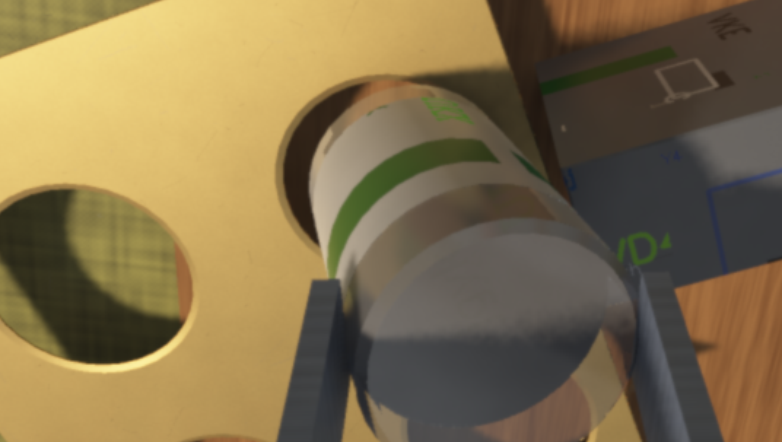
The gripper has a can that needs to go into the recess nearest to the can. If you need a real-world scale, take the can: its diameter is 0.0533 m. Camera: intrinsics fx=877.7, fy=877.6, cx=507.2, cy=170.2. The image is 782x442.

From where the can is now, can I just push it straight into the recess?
No. Swing the can's back end 13 degrees left and 6 degrees to the far side, pivoting on its leading end. Shift the can 0.49 cm left and 0.63 cm to the far side. Then push it straight in.
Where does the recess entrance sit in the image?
[391, 183]
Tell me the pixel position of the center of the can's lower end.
[410, 179]
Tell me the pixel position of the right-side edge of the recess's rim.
[497, 197]
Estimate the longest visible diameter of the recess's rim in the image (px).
216
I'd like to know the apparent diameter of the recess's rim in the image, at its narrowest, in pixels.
192
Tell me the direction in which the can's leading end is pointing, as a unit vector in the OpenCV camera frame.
[-0.29, -0.34, 0.89]
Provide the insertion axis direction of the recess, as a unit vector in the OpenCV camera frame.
[-0.05, -0.42, 0.90]
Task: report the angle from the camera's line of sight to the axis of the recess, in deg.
26
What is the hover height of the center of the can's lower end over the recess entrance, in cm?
0.92
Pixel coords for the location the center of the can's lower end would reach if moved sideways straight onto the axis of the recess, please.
[389, 197]
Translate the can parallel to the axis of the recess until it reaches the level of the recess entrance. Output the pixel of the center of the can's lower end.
[411, 165]
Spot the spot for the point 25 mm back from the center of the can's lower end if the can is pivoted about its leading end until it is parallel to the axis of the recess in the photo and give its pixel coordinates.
[405, 224]
